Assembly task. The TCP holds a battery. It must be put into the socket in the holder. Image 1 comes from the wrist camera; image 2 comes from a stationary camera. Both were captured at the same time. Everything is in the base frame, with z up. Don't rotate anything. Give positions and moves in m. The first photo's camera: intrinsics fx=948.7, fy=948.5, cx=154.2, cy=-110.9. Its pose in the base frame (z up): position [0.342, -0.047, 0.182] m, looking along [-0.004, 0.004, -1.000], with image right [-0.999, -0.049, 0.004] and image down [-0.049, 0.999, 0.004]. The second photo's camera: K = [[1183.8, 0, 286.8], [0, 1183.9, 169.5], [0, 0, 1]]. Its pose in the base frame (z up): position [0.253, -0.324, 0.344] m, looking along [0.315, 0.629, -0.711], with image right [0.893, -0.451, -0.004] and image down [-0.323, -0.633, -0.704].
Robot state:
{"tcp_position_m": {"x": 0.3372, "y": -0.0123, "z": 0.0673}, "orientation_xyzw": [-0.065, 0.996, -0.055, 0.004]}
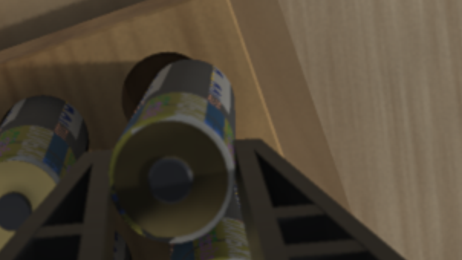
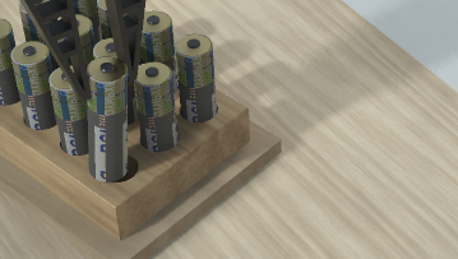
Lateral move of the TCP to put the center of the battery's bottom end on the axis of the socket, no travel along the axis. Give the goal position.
{"x": 0.3411, "y": -0.0127, "z": 0.0673}

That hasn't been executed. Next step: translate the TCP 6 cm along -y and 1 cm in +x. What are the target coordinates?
{"x": 0.3472, "y": -0.0723, "z": 0.0673}
